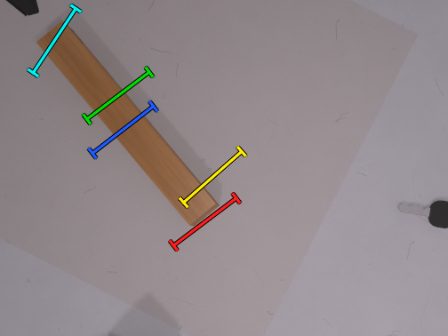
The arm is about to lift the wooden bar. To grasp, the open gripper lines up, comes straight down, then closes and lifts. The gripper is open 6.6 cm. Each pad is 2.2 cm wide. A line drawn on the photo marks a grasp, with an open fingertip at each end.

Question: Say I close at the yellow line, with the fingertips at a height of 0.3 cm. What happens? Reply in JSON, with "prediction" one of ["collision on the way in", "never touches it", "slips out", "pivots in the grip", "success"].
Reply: {"prediction": "collision on the way in"}
